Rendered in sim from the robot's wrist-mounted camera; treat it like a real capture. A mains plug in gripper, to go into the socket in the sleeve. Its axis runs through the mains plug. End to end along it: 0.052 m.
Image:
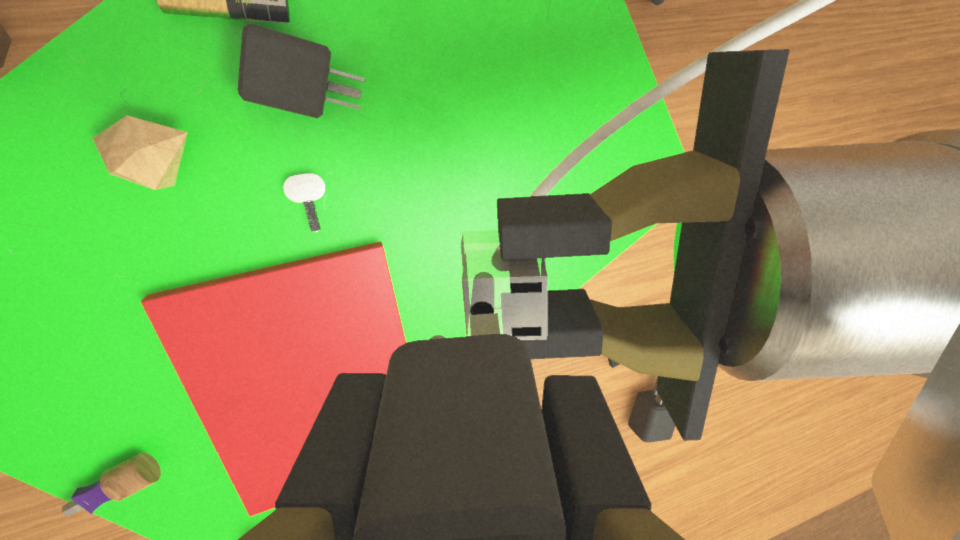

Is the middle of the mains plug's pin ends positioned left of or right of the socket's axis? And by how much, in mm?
Left, 9.8 mm

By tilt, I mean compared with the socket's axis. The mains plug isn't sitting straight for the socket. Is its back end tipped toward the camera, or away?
Away

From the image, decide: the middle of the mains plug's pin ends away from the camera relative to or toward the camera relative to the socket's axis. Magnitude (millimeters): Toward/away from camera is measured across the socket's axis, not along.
Away, 2.9 mm

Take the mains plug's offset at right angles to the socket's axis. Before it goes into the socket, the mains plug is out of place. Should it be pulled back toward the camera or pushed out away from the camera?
Pulled back

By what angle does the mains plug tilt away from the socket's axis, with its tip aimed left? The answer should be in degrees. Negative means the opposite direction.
4

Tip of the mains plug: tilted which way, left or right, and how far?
4° to the left
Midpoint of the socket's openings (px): (505, 310)
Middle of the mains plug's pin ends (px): (463, 339)
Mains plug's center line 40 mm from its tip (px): (466, 508)
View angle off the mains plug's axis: 40°
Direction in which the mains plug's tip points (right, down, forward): [-0.04, -0.51, 0.86]

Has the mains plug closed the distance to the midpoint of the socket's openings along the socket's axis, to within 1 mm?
No
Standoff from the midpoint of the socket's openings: 8.7 mm
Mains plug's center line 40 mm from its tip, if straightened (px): (445, 495)
